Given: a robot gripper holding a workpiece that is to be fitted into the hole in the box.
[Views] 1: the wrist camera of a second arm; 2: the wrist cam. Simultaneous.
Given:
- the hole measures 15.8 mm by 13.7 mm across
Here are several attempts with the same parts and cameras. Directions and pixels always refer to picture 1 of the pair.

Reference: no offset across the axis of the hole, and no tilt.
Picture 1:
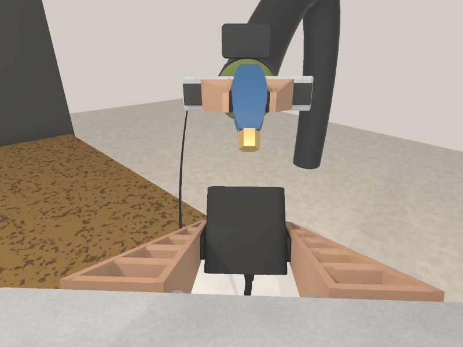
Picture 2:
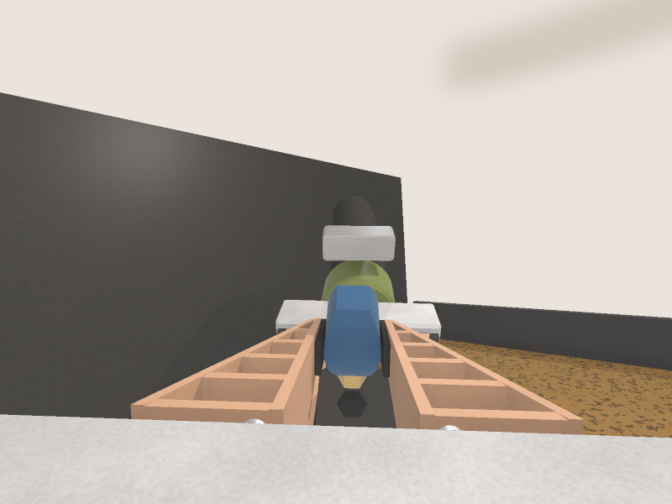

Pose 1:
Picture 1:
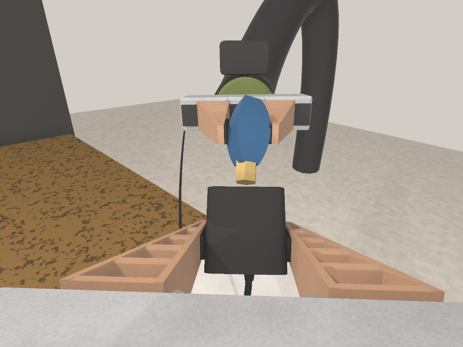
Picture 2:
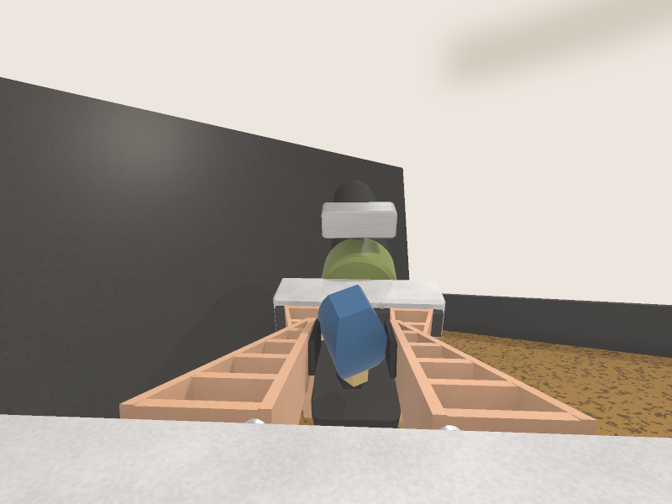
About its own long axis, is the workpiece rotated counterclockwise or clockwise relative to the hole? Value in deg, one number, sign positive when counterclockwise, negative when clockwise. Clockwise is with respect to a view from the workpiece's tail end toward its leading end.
23.7

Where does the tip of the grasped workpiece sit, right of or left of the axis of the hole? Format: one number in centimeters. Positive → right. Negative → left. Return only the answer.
-0.2
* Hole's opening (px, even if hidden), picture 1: (249, 192)

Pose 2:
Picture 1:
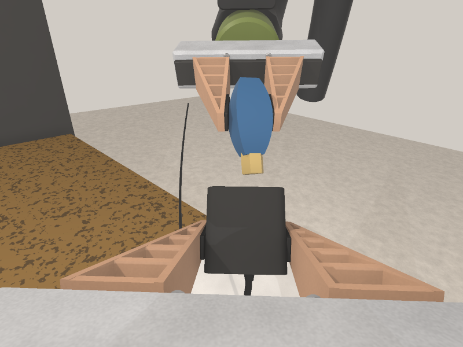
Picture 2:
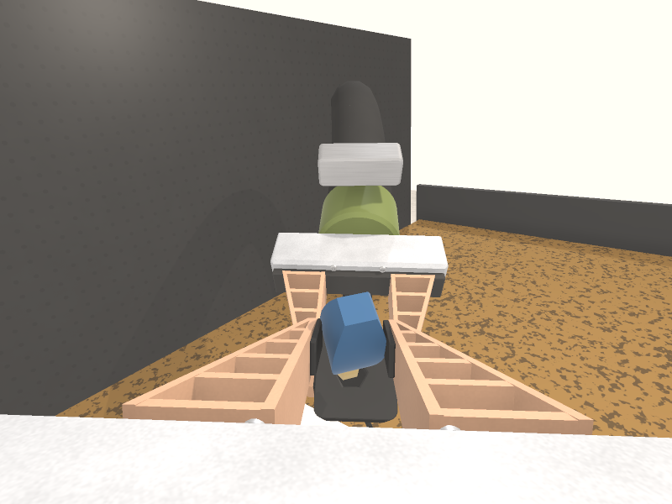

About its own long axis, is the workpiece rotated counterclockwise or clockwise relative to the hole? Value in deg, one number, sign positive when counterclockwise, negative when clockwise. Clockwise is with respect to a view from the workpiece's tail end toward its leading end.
16.2

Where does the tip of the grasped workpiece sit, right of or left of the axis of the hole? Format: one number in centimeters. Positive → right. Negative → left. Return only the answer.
0.2
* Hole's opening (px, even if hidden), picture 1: (249, 192)

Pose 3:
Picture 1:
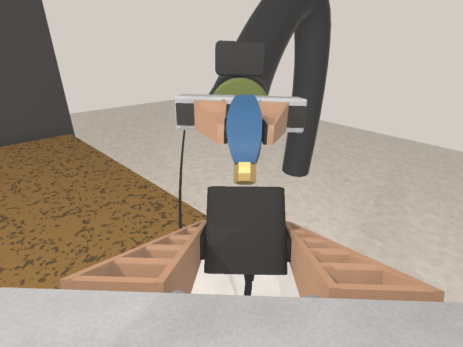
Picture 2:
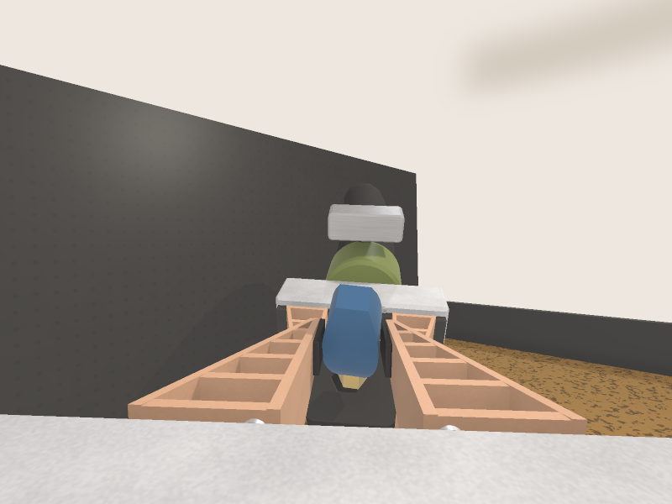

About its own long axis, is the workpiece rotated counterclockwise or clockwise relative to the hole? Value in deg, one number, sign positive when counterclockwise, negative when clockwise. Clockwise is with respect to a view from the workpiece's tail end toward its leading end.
-3.7

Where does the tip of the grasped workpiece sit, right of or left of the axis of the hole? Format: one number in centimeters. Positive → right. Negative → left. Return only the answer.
-0.3
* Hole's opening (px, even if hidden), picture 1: (249, 192)

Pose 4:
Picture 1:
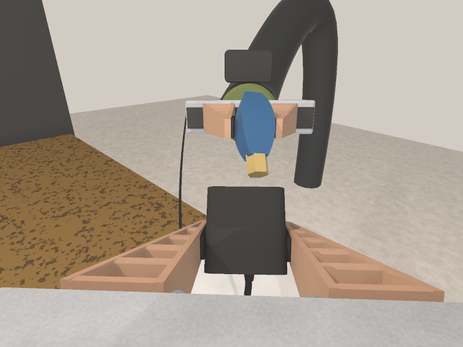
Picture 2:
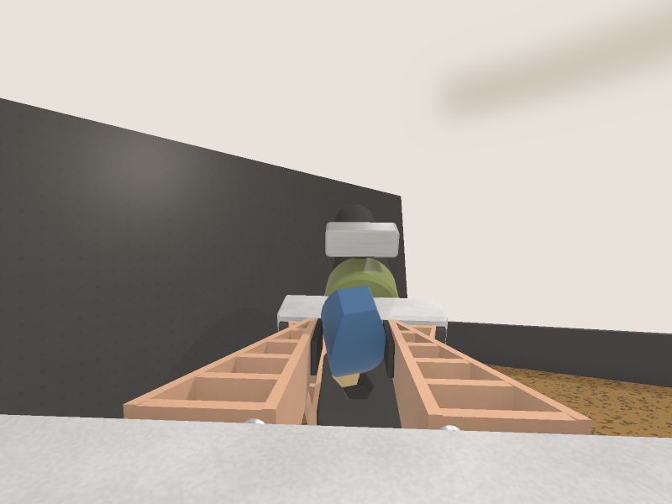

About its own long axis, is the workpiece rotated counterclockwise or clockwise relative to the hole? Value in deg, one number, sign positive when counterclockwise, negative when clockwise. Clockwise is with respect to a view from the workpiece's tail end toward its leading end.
14.9

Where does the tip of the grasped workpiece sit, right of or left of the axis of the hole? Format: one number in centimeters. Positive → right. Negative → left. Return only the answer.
0.5
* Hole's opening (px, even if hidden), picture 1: (249, 192)
